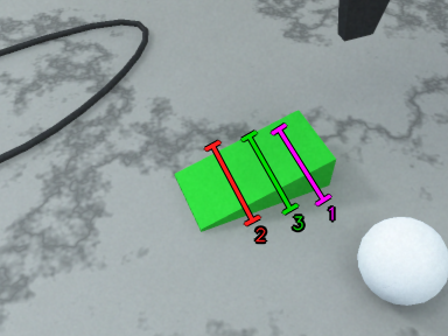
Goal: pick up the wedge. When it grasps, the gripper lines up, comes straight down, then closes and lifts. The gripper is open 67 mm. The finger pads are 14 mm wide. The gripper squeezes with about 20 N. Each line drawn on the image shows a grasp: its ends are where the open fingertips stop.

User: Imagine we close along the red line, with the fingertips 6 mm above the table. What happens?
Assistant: It's held firmly, and lifts cleanly.
